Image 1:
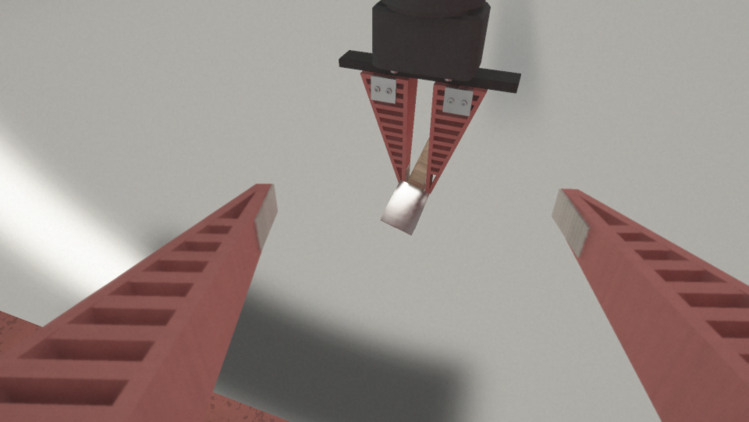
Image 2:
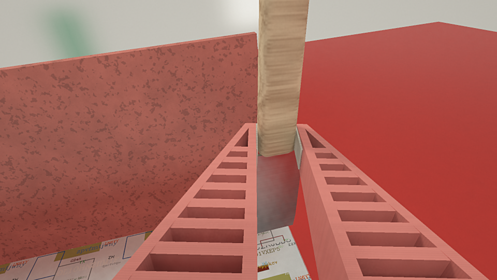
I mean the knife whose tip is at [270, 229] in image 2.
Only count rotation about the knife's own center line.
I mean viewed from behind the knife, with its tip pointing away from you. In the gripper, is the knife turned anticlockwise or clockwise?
Anticlockwise
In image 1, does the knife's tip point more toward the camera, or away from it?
Toward
